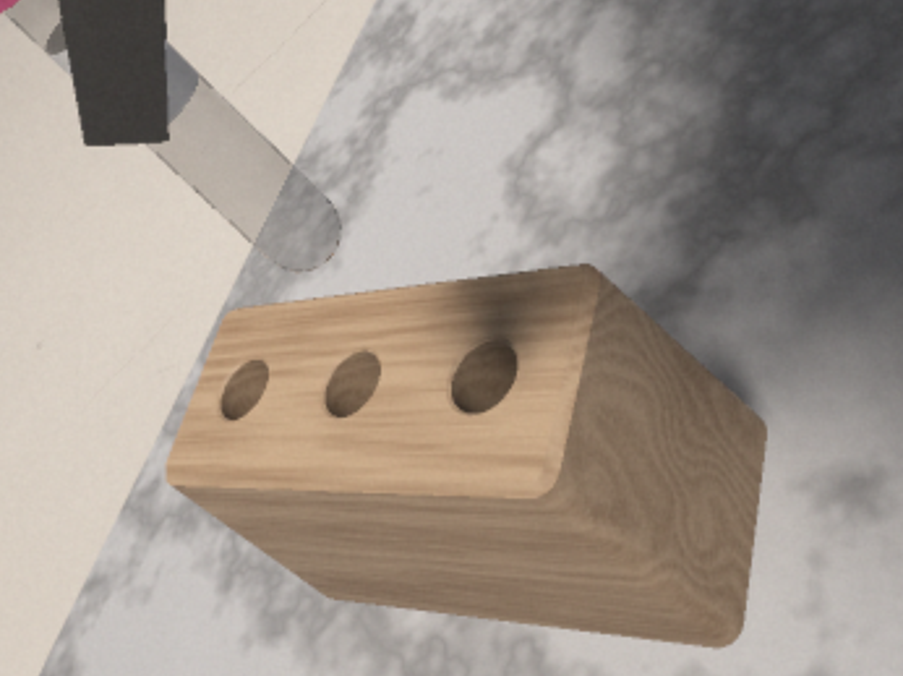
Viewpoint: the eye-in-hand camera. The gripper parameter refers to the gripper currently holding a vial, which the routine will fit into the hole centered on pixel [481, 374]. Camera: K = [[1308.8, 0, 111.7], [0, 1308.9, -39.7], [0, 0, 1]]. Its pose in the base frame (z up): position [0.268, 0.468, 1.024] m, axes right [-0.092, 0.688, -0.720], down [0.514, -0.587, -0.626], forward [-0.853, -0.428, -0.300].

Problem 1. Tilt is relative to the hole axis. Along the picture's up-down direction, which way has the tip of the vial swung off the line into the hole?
Downward
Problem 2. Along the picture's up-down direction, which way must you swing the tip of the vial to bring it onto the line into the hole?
Upward
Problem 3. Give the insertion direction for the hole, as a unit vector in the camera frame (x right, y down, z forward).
[0.72, 0.63, 0.30]
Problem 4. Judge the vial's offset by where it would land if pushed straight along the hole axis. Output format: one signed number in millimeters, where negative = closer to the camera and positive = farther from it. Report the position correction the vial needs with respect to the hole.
9.3
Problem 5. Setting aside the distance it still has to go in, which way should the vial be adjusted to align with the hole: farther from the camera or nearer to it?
Farther
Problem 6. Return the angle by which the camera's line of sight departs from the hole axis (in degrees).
50
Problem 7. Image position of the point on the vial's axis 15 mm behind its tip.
[220, 155]
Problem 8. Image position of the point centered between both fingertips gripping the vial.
[129, 95]
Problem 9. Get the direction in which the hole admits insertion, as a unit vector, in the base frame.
[0.00, 0.00, -1.00]
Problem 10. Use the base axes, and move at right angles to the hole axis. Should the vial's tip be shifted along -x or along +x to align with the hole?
-x
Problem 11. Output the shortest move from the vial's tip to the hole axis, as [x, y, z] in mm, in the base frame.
[-8.4, -4.1, 0.0]
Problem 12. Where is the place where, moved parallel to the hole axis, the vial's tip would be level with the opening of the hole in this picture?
[525, 421]
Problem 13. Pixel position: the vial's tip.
[325, 253]
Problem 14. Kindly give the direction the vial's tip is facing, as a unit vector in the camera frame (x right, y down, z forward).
[0.69, 0.67, 0.29]
